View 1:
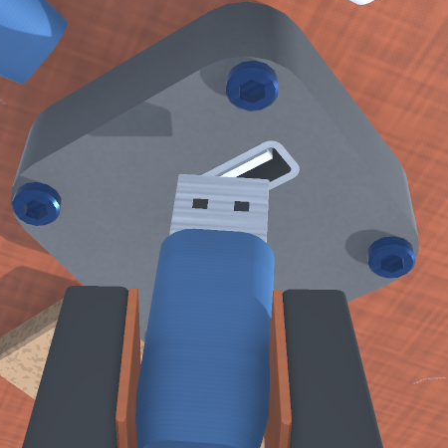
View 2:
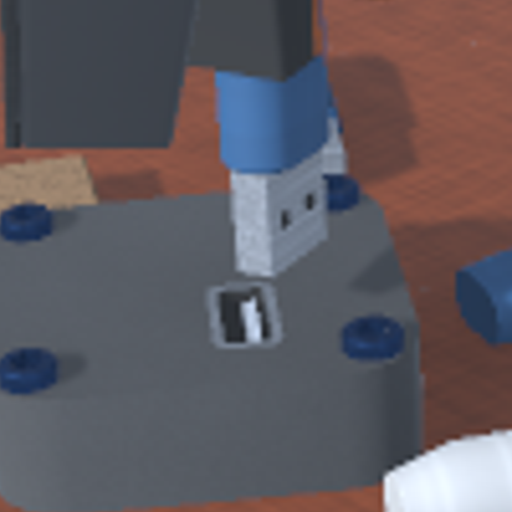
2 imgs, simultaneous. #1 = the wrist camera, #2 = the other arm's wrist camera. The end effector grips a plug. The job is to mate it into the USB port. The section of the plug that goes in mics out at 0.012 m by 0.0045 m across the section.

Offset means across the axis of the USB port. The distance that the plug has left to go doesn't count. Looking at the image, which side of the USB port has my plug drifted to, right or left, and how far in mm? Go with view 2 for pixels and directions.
Right, 4.7 mm
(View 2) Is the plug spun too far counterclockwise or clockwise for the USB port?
Clockwise
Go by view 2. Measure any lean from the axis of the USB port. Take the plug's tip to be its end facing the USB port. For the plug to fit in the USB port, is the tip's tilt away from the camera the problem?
No
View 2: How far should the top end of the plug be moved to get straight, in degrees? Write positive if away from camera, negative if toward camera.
-3.0°
